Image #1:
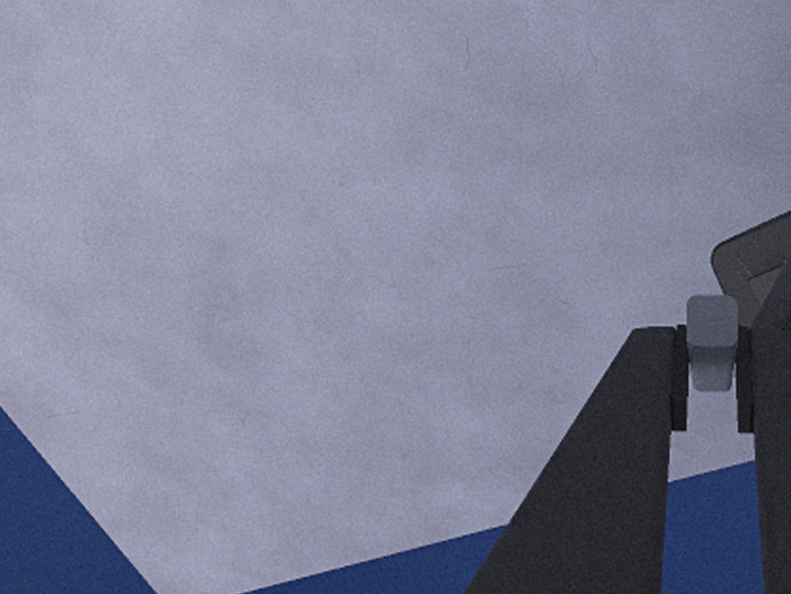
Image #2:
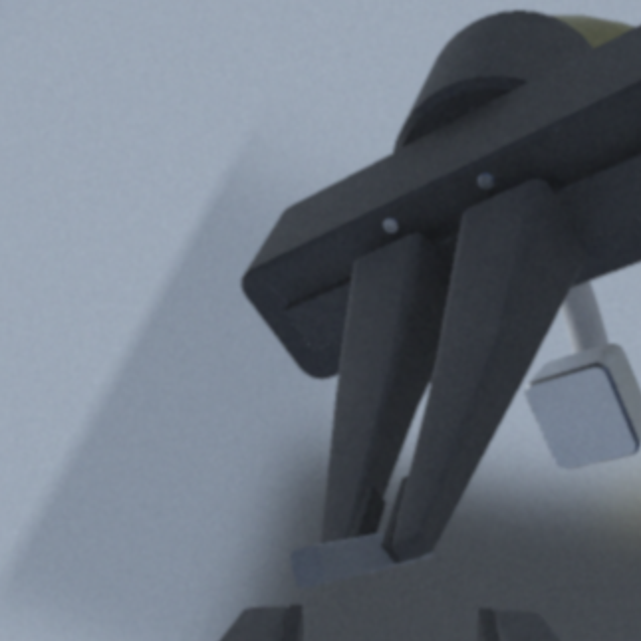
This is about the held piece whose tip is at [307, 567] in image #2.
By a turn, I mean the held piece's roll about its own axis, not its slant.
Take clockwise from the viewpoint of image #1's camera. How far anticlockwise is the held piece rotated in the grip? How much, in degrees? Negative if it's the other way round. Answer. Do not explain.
0
